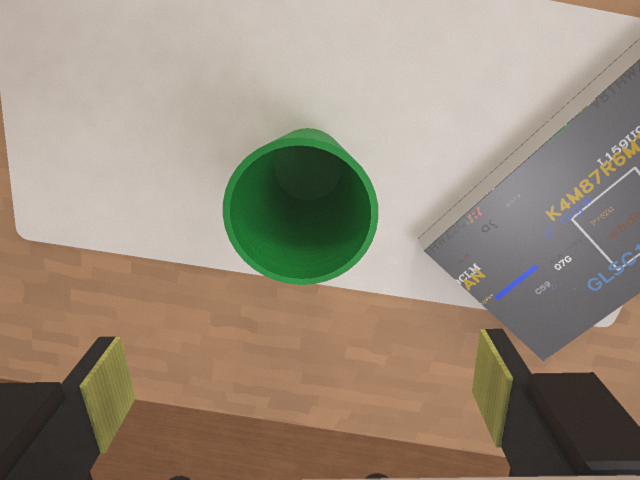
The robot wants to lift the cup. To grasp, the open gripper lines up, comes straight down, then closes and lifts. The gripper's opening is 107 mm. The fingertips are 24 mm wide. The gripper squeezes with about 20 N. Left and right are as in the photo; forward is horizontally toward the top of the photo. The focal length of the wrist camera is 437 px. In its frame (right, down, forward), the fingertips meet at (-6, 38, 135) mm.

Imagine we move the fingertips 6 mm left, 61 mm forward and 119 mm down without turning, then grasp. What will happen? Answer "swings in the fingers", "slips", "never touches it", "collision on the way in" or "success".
slips
